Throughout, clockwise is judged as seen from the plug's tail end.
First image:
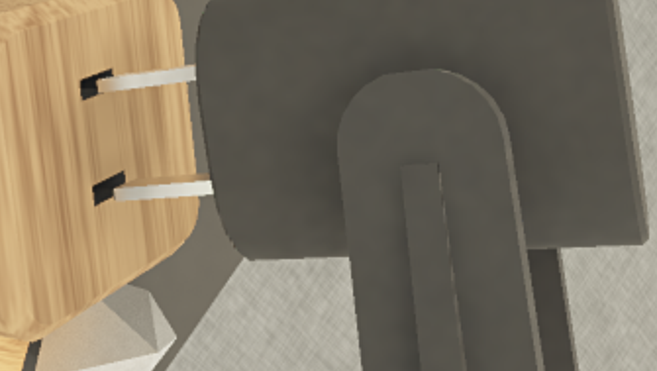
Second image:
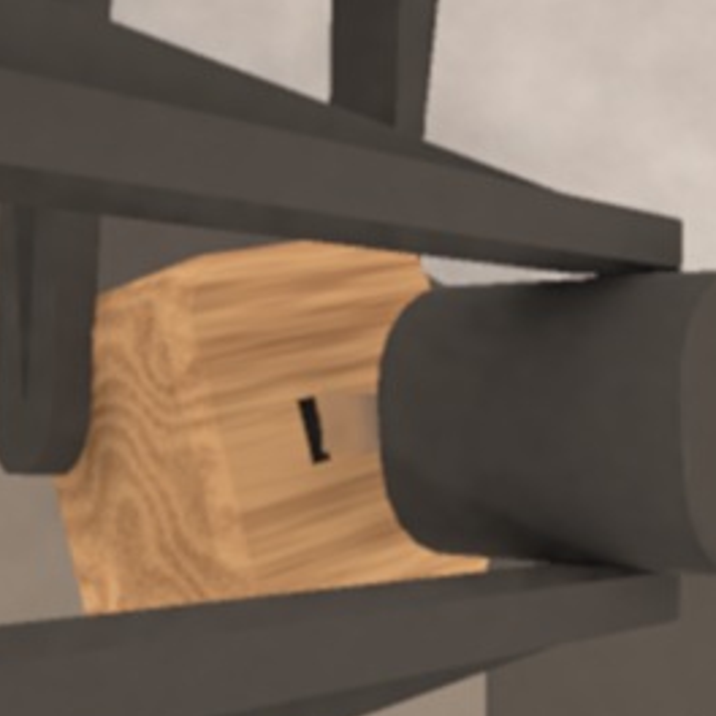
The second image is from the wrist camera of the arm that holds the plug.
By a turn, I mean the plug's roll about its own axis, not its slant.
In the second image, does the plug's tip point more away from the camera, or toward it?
away
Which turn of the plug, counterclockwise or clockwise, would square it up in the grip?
clockwise
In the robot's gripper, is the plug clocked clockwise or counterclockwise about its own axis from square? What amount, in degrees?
5.8° counterclockwise
